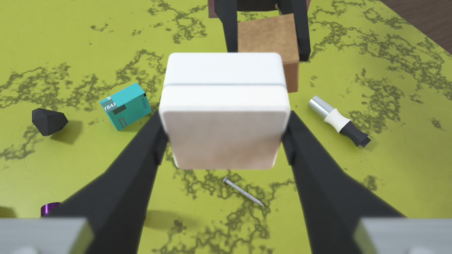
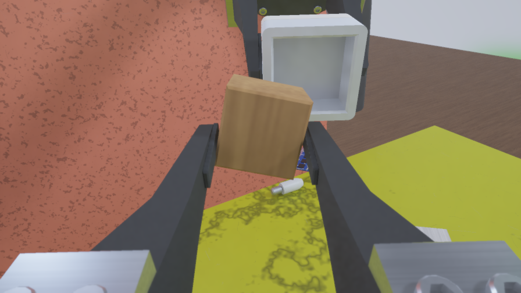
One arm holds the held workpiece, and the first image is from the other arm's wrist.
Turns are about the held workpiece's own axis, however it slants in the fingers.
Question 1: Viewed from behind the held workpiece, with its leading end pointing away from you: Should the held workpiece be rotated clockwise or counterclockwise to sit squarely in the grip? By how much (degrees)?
counterclockwise, 13 degrees

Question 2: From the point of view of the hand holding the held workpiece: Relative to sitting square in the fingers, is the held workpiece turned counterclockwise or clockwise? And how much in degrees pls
clockwise, 13 degrees

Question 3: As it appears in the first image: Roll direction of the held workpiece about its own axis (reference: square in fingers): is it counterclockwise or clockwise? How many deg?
counterclockwise, 13 degrees
